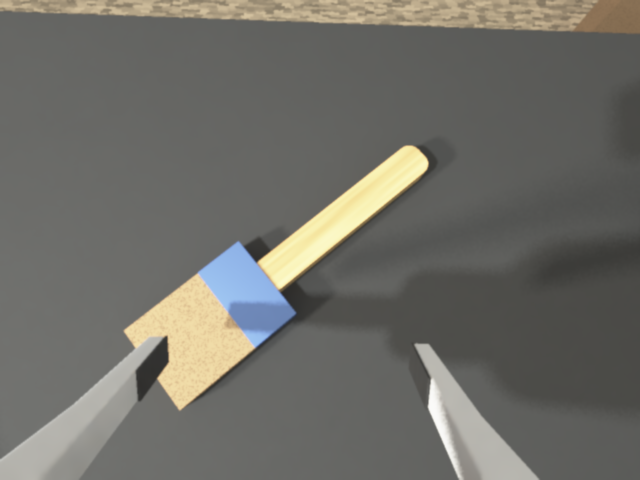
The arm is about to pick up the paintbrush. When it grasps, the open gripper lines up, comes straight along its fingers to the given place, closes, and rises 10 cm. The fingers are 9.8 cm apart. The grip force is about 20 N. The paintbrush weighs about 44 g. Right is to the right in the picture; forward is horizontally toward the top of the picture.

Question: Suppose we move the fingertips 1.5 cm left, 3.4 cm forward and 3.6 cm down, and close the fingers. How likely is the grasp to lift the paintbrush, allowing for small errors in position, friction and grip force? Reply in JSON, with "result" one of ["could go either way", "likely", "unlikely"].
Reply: {"result": "could go either way"}

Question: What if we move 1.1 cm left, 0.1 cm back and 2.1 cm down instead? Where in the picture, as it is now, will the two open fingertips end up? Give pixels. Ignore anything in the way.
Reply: (161, 348) and (375, 354)

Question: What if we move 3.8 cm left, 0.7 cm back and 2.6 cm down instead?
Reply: (106, 362) and (316, 367)

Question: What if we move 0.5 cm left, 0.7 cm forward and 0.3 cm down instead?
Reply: (160, 331) and (394, 337)

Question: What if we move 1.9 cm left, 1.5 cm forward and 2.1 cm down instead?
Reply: (147, 312) and (357, 318)

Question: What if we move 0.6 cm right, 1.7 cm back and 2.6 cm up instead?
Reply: (155, 405) and (448, 413)
